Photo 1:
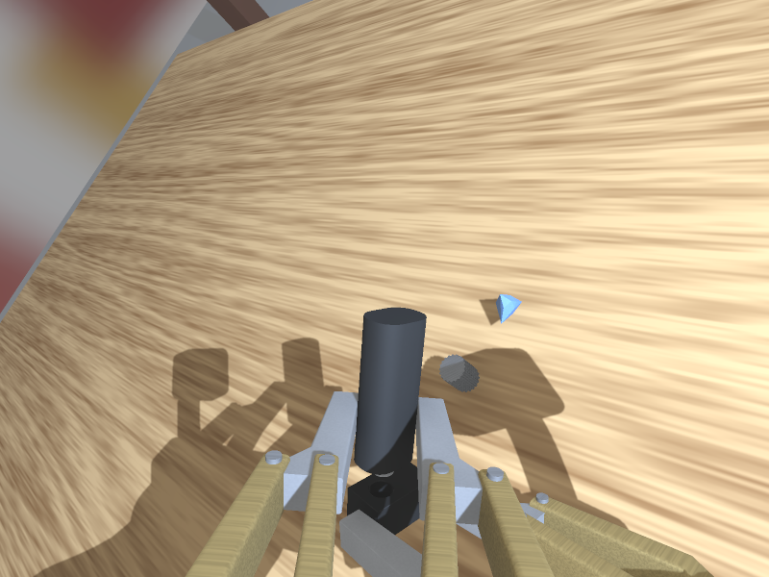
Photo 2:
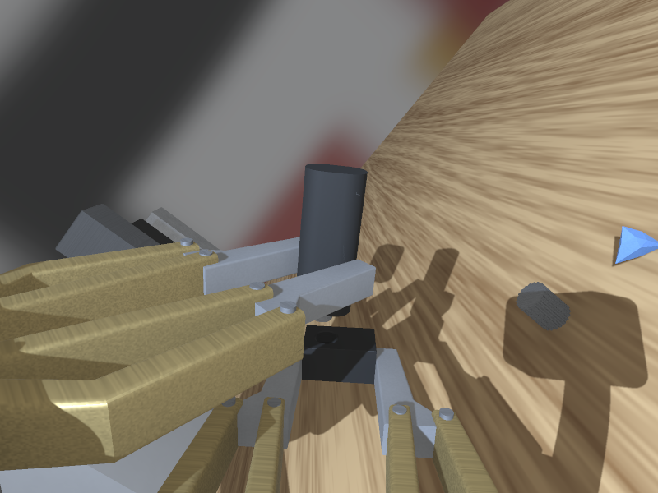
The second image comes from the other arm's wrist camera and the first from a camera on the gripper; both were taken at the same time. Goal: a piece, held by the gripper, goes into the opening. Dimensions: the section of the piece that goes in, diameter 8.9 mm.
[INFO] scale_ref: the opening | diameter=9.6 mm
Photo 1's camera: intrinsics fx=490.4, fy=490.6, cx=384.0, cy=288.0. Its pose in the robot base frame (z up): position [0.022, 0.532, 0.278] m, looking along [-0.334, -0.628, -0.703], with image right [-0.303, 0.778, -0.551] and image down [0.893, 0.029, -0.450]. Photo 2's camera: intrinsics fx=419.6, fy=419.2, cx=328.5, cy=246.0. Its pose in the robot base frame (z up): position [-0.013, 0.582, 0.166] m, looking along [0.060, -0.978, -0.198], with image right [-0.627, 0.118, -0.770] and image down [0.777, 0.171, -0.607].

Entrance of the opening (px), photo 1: (381, 488)
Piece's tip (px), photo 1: (382, 470)
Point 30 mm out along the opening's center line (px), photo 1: (383, 421)
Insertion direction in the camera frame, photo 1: [-0.03, 0.96, 0.28]
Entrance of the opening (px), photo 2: (326, 337)
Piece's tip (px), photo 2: (321, 317)
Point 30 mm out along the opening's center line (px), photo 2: (328, 272)
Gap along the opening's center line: 11.1 mm
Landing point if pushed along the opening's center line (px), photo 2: (320, 340)
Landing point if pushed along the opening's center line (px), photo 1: (381, 494)
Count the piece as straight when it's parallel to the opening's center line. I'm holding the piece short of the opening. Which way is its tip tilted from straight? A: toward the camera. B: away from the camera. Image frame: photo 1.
A
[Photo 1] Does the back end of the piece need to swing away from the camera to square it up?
No
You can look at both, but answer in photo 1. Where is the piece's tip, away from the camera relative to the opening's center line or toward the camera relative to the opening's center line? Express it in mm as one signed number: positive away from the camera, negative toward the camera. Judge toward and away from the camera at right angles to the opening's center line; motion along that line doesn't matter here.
-3.6
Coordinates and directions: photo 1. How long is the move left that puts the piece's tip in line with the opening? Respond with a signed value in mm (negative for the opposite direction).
0.2
